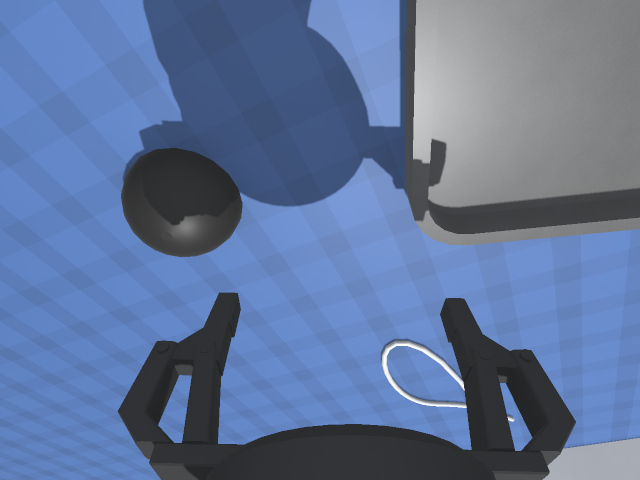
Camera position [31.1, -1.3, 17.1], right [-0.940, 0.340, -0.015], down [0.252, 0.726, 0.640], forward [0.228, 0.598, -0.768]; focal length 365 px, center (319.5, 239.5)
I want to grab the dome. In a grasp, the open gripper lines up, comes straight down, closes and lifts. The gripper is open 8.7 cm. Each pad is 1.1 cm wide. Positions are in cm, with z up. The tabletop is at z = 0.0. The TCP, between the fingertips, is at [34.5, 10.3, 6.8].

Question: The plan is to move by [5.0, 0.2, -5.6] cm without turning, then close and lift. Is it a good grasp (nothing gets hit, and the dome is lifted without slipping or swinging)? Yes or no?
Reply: No

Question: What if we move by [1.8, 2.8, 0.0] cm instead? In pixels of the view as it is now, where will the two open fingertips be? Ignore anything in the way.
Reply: [234, 345] and [413, 349]

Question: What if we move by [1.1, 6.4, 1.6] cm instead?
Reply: [273, 408] and [444, 412]
